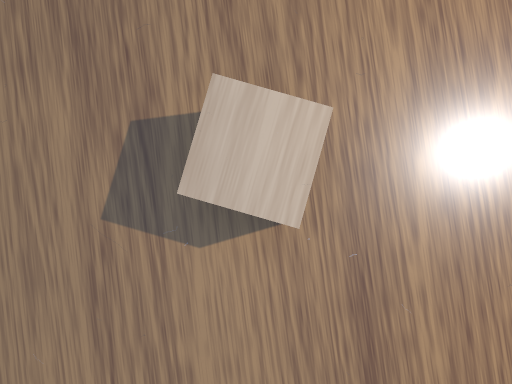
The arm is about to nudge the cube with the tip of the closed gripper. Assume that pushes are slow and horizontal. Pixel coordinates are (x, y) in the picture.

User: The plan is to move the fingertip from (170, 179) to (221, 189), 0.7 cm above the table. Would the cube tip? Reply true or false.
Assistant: false
